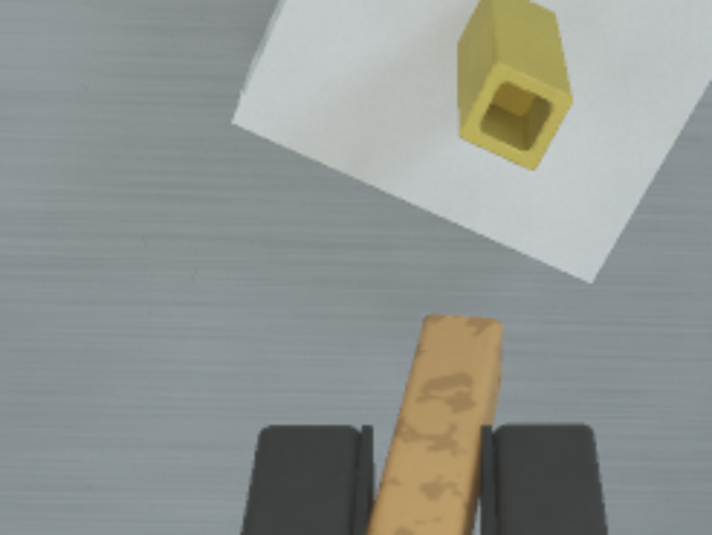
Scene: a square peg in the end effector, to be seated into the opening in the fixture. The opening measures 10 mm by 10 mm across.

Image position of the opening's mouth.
[515, 118]
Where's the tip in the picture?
[463, 347]
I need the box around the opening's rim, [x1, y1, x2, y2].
[476, 80, 555, 155]
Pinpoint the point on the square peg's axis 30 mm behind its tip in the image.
[429, 500]
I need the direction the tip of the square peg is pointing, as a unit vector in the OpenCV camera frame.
[0.11, -0.56, 0.82]
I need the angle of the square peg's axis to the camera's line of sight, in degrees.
34°
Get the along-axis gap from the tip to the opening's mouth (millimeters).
88 mm
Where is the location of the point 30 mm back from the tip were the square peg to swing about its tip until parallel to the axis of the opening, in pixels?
[466, 481]
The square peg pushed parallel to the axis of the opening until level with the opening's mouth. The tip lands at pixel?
[458, 100]
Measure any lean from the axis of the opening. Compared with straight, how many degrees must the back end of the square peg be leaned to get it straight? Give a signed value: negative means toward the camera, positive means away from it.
-4°
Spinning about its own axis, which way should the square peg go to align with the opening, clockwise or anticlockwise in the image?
It should go clockwise.
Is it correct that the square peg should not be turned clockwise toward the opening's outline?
No
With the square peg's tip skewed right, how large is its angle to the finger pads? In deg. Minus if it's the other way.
8
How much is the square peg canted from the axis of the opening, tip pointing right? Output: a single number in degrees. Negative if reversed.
8
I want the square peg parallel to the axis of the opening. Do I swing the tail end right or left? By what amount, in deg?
Right, 8°
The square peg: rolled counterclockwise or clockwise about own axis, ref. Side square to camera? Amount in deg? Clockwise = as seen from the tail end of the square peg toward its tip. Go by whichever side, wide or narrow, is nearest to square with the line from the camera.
Counterclockwise, 11°
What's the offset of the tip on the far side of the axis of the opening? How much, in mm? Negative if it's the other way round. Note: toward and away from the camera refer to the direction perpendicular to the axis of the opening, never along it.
-4
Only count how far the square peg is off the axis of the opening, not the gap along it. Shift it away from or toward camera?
Away
